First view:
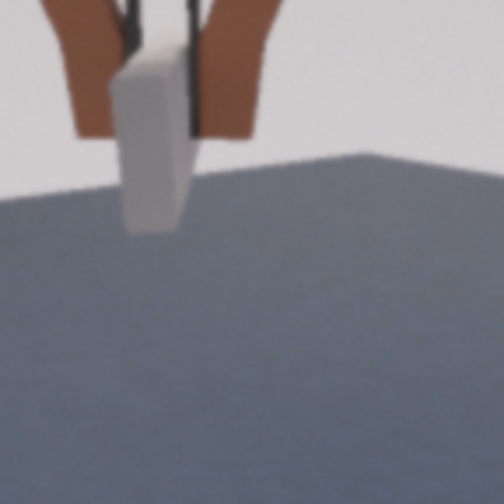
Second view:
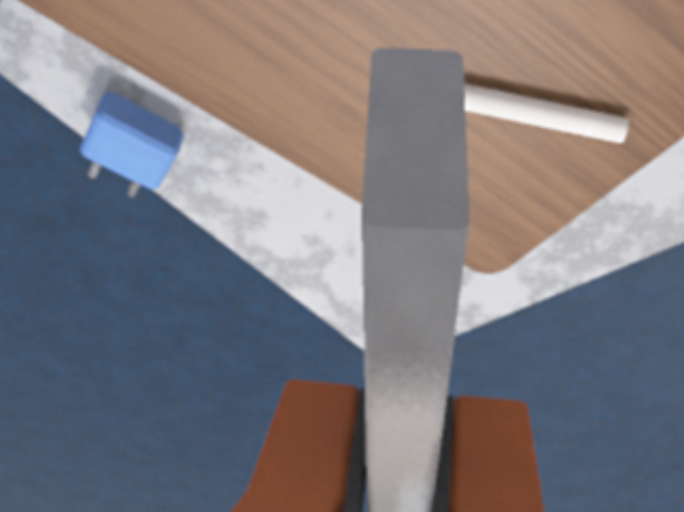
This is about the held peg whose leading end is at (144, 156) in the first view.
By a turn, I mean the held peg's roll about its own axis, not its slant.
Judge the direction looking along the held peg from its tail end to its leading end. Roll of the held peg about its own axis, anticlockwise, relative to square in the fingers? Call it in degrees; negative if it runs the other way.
-4
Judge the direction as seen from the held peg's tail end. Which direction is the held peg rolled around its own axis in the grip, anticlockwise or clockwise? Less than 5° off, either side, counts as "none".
none
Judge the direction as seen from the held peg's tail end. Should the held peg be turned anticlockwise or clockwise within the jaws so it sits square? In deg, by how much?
4° anticlockwise
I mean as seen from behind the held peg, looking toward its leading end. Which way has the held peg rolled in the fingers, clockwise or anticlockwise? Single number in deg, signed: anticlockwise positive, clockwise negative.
-4
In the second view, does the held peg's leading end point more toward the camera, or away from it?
Toward
